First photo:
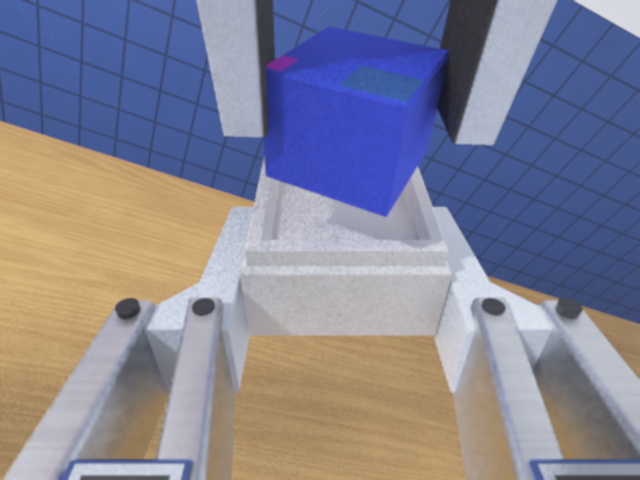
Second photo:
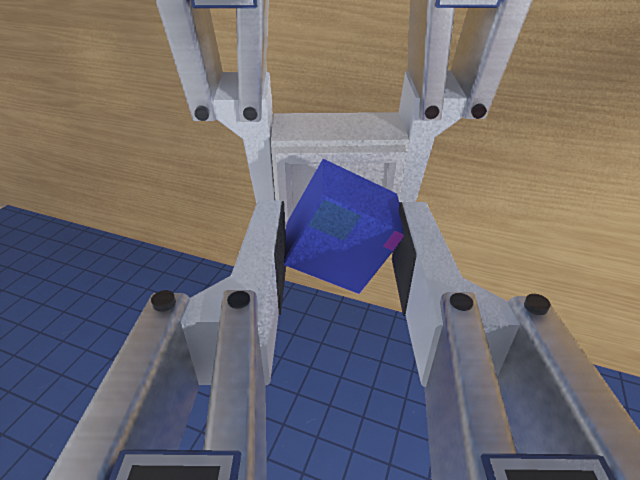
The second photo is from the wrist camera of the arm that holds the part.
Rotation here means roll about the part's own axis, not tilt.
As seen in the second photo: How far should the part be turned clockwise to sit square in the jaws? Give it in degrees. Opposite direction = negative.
-27
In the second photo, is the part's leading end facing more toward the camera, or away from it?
away
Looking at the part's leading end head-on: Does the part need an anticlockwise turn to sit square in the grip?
no
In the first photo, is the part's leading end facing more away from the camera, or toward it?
away
